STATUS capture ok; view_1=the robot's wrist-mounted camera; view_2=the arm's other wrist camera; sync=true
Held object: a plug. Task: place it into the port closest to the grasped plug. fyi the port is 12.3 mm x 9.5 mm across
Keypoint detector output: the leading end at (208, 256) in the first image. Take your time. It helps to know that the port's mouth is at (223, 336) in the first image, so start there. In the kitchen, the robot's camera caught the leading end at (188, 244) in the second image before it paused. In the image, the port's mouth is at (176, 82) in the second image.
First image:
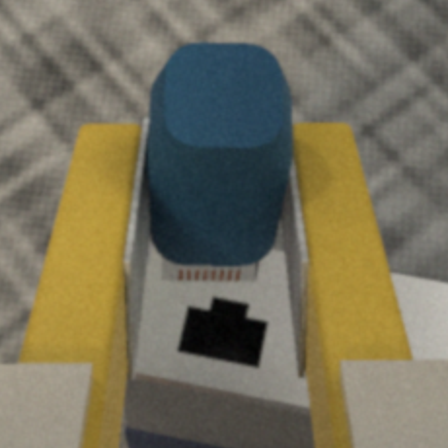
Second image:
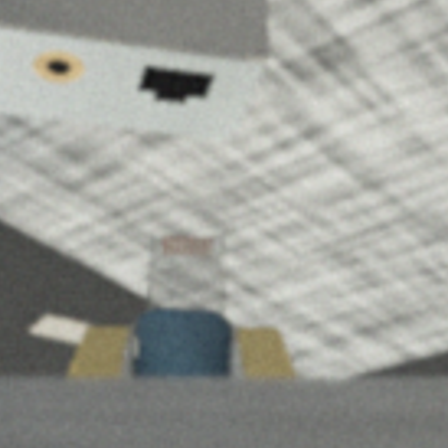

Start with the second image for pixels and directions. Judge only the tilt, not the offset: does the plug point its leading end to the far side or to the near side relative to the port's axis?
far side

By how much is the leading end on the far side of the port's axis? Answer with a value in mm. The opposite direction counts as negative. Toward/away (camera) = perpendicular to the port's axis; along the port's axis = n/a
-1.1

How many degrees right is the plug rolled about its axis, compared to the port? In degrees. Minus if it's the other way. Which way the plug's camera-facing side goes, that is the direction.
-12.3

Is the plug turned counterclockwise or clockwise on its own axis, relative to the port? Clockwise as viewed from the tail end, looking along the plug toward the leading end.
counterclockwise

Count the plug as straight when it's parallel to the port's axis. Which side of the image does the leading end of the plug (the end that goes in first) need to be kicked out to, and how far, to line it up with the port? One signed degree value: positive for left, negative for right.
2.3°

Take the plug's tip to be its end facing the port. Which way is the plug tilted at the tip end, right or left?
Right
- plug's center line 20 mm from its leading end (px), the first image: (214, 189)
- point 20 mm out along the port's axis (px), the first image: (223, 285)
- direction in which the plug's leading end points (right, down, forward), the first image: [-0.07, 0.49, 0.87]
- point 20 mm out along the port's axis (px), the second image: (176, 182)
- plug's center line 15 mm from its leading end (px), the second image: (184, 328)
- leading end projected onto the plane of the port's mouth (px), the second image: (187, 78)
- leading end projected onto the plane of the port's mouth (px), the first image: (210, 343)
